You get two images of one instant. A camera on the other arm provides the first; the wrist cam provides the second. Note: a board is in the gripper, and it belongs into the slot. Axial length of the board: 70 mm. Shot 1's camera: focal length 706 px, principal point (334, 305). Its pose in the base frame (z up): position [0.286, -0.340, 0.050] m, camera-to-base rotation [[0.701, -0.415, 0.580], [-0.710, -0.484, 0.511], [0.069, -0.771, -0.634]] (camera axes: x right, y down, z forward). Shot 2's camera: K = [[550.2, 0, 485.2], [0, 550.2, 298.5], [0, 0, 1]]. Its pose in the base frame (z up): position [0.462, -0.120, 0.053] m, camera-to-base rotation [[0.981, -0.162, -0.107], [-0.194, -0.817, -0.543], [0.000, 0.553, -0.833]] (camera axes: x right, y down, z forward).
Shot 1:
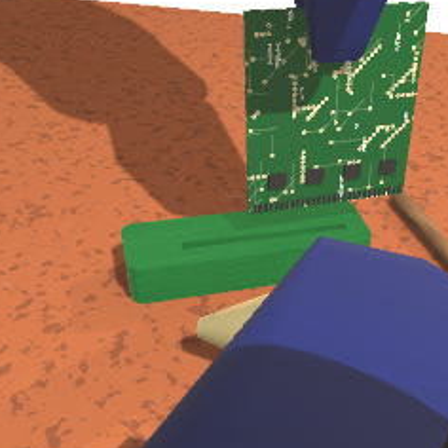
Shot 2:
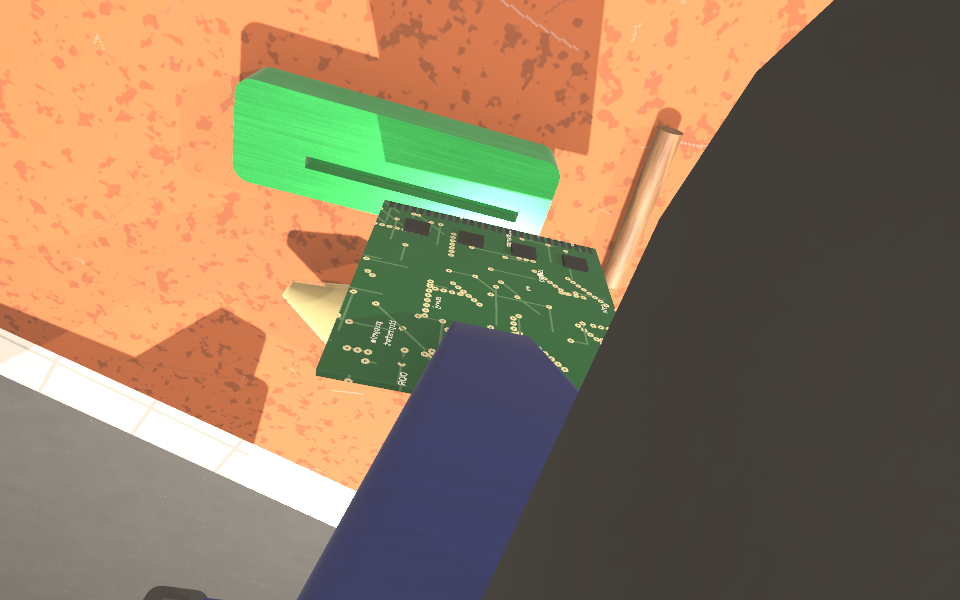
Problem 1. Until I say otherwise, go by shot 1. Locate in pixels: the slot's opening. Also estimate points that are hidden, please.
(266, 235)

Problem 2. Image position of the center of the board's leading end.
(327, 202)

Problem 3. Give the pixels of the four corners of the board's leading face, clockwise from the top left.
(250, 212), (398, 191), (400, 193), (251, 214)

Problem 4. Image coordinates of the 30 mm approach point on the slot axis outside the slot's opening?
(267, 162)

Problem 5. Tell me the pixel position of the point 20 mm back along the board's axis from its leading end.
(330, 153)

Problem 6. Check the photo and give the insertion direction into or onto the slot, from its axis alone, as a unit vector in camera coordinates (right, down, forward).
[-0.07, 0.77, 0.63]

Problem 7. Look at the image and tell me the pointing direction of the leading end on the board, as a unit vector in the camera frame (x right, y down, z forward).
[-0.06, 0.77, 0.64]

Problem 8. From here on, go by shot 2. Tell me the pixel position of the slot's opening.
(414, 190)

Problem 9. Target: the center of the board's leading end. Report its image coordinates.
(492, 227)

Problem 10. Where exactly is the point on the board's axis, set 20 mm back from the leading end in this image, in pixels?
(492, 262)

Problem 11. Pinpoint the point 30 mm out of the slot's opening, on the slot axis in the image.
(401, 238)

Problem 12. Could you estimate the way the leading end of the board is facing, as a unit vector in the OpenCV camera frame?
[0.01, -0.55, 0.83]

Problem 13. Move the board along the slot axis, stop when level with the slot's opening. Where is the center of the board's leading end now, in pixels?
(491, 210)

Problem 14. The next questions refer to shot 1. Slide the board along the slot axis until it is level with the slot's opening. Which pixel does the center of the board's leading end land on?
(325, 228)

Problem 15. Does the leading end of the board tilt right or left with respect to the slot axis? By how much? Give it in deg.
1° right

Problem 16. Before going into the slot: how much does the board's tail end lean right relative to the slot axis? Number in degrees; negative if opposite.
-1

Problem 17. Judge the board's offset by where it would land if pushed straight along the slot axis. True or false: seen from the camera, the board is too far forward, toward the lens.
False

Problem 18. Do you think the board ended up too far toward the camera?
No

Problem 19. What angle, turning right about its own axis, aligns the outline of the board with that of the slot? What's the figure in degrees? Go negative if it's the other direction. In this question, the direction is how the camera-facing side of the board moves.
-2

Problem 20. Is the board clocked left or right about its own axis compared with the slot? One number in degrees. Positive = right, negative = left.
2

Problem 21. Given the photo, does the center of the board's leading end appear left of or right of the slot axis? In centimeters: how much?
2.21 cm right

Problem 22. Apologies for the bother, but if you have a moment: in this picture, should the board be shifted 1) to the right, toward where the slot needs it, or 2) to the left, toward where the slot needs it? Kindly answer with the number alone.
2
